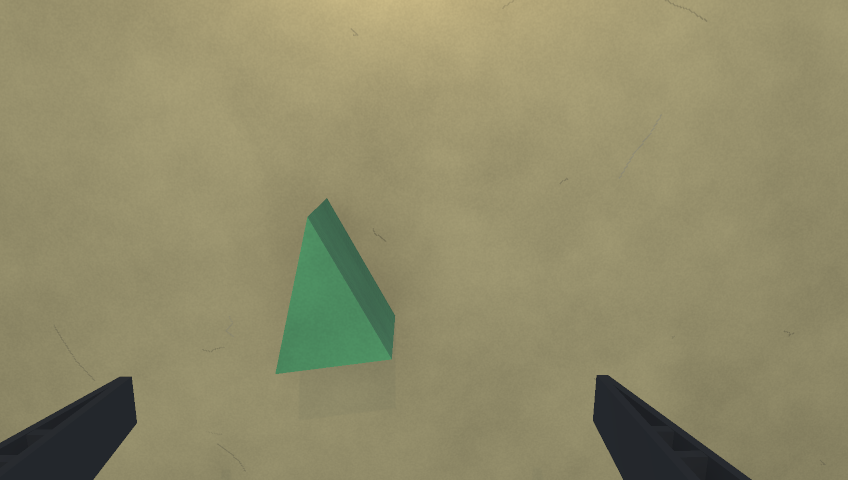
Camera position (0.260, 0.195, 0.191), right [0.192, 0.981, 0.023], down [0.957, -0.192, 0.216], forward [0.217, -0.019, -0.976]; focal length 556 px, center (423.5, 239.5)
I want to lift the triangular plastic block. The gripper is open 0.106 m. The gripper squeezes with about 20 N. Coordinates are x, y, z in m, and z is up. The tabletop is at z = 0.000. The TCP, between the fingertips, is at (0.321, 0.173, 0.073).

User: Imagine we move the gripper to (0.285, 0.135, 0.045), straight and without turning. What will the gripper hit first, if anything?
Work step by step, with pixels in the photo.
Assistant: Path of the gripper's tip: (366, 399) to (208, 252)
Height above the table: 0.073 m to 0.045 m
Nothing is in the way.
Answer: Nothing

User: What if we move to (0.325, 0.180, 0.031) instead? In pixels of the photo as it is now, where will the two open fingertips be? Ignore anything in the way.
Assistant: (228, 340) and (575, 339)
